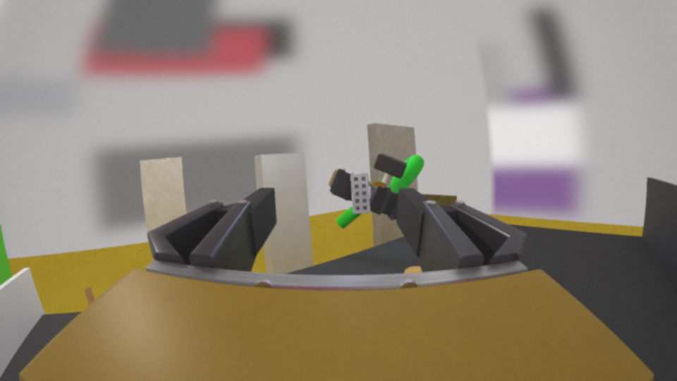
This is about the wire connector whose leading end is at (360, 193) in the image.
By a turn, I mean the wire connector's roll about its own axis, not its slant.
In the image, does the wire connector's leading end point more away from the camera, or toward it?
Toward
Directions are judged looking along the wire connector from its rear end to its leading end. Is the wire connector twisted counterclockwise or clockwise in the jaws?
Clockwise
